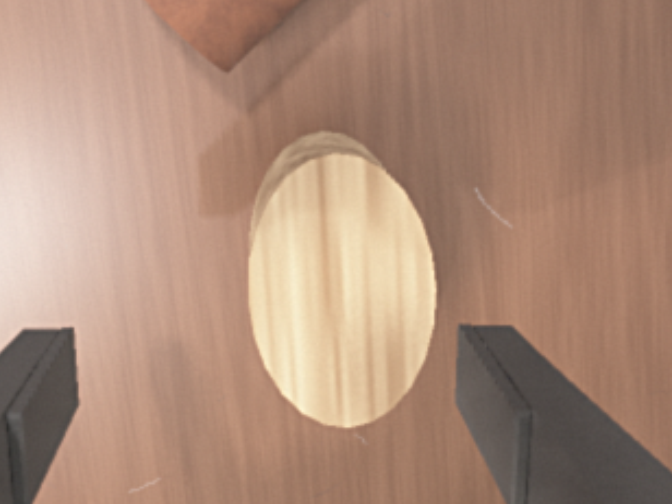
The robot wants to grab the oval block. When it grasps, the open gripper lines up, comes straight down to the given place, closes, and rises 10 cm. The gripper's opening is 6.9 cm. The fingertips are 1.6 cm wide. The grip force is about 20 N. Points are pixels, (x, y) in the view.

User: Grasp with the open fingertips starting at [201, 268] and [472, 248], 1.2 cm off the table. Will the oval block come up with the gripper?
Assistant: Yes
